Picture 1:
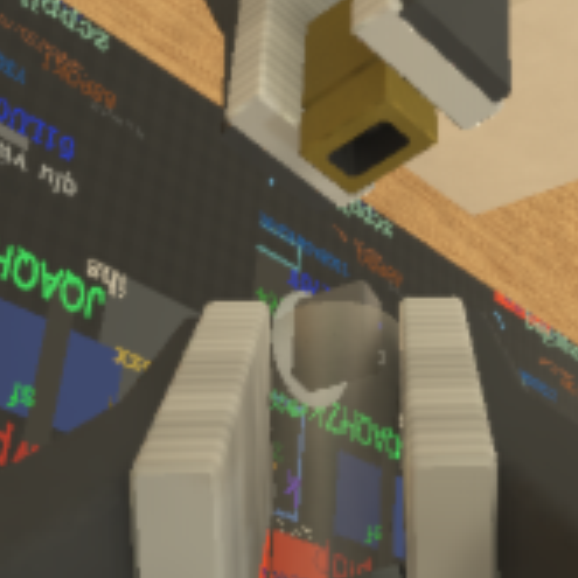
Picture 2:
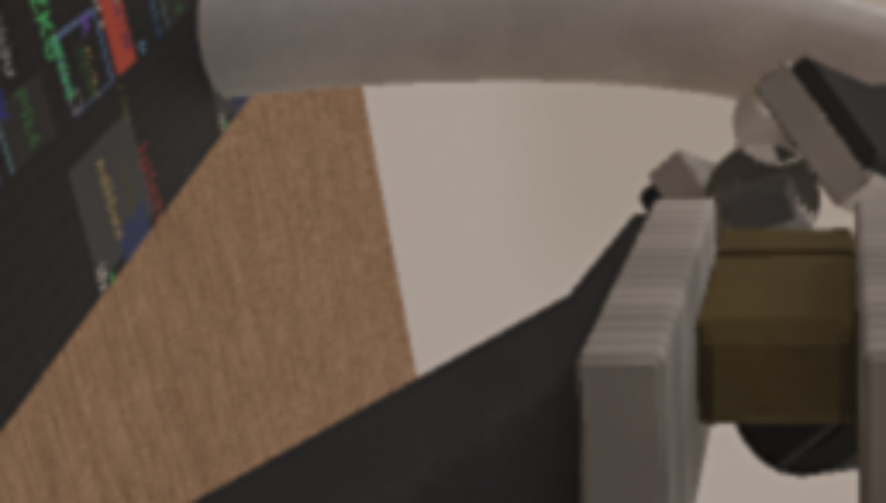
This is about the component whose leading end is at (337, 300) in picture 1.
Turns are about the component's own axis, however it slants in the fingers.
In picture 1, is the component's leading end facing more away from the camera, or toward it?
Away
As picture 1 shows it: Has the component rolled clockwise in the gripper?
No
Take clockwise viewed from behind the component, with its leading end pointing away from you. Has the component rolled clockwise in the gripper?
No
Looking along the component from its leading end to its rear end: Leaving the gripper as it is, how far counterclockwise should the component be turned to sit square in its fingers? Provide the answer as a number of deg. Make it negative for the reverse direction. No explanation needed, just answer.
+23
